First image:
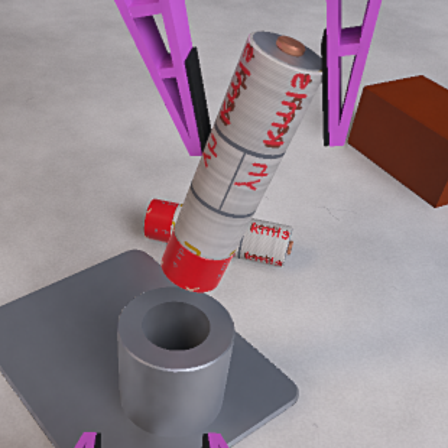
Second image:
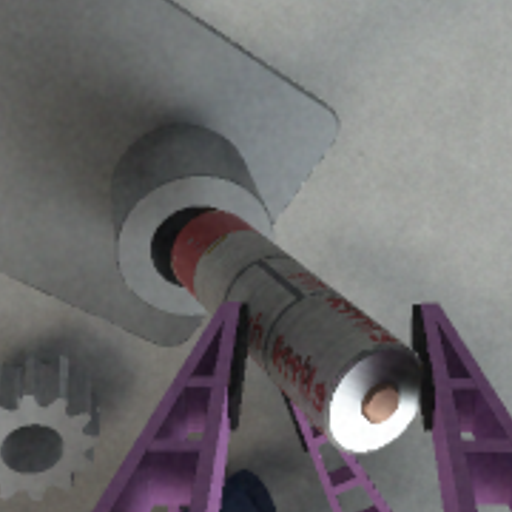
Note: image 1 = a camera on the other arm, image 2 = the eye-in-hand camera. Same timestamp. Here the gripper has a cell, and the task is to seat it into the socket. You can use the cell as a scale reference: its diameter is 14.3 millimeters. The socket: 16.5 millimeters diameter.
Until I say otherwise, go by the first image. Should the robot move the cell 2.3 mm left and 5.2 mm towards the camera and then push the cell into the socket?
No. Tilt the cell's rear end 15° left, pivoting on its tip. Then make that move, and slide it straight in.
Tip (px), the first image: (190, 271)
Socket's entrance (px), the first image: (176, 325)
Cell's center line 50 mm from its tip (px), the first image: (288, 50)
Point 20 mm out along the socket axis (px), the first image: (180, 259)
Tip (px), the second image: (212, 251)
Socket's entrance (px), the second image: (197, 247)
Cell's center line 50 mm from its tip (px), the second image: (377, 400)
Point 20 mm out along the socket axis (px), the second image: (212, 304)
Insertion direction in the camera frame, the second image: [-0.27, -0.37, 0.89]
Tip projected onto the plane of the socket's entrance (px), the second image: (202, 219)
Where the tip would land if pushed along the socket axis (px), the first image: (186, 310)
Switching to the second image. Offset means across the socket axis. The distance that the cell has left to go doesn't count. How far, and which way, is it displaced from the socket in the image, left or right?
2.3 mm right
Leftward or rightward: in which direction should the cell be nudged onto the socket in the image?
Leftward
